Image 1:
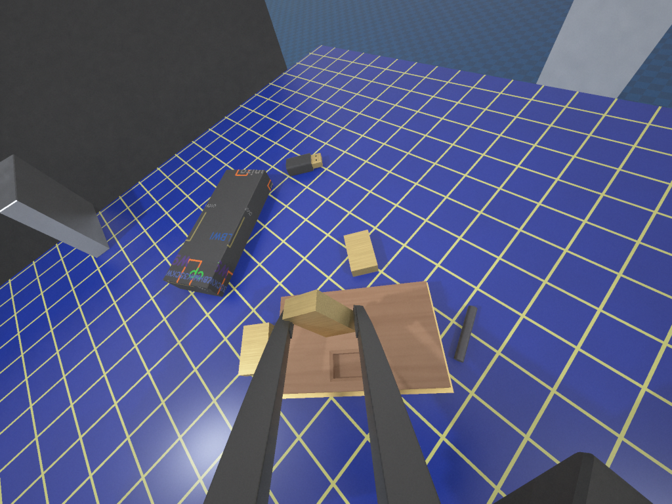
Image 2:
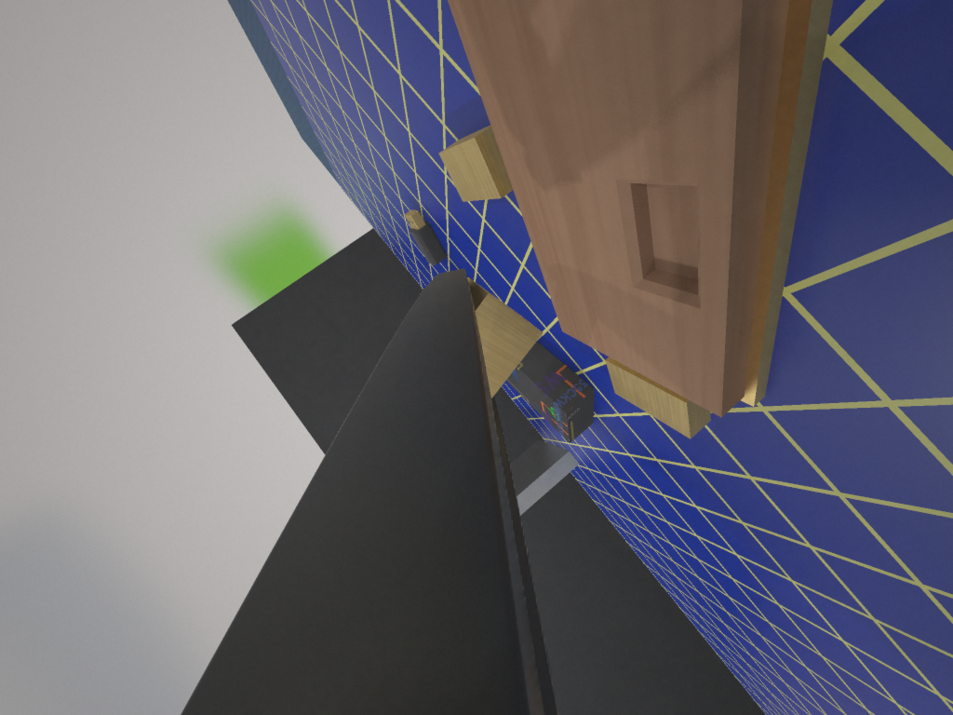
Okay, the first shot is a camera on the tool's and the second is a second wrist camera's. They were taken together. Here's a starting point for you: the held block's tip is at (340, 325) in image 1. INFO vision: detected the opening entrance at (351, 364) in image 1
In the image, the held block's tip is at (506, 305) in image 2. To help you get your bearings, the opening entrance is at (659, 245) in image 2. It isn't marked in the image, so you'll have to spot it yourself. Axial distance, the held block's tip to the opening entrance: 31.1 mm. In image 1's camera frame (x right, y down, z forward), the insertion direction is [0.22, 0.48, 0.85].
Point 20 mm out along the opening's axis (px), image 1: (346, 360)
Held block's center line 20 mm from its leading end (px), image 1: (318, 314)
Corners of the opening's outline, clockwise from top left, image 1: (332, 353), (370, 350), (372, 376), (332, 378)
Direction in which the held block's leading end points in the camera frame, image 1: [0.60, 0.46, 0.65]
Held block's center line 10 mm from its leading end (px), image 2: (482, 338)
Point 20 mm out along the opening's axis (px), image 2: (592, 298)
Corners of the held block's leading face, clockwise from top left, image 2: (468, 277), (521, 315), (543, 332), (488, 293)
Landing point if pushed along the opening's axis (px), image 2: (599, 234)
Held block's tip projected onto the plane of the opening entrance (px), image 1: (349, 336)
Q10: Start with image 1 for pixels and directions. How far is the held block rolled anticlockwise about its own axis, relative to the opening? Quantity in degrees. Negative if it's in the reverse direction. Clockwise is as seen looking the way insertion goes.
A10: -1
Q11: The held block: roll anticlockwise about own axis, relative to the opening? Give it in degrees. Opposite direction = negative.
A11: -1
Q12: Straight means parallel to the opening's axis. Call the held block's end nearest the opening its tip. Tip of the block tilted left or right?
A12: Right
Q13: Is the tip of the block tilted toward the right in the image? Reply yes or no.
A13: yes
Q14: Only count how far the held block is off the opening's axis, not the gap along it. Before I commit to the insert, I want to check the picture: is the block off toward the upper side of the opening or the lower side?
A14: It's off toward the upper side in the picture.
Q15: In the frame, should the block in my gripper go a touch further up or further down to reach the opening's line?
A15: down
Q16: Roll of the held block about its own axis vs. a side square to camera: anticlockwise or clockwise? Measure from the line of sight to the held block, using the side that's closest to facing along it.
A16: Anticlockwise
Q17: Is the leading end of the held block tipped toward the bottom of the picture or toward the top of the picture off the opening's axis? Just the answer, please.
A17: Down
